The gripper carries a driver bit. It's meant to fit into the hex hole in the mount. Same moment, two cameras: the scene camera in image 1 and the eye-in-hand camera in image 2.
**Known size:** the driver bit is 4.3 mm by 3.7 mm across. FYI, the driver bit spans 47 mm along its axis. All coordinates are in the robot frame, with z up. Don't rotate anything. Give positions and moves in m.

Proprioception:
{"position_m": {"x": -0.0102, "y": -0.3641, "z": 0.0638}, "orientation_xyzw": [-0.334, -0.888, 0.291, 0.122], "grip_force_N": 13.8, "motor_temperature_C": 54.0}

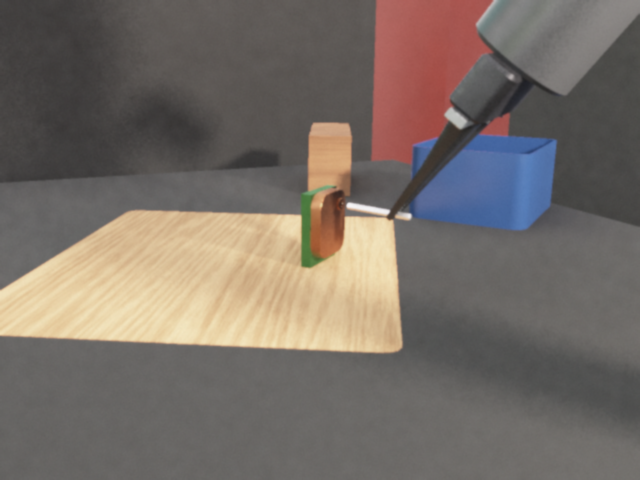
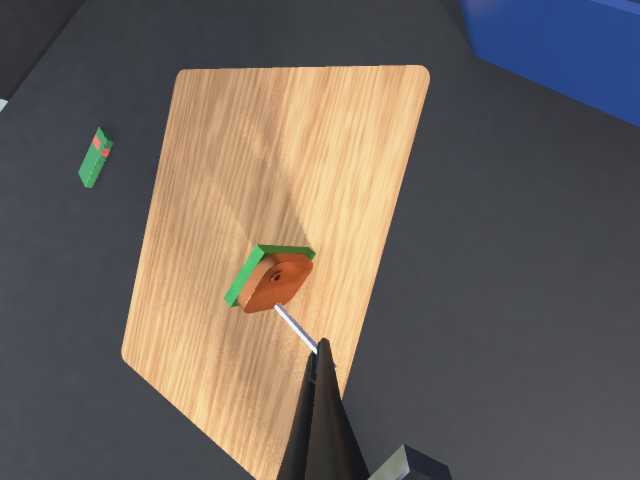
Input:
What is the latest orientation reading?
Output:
[-0.334, -0.888, 0.291, 0.122]
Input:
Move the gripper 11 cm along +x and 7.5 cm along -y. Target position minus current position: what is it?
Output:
{"x": 0.1100, "y": -0.0750, "z": 0.0000}
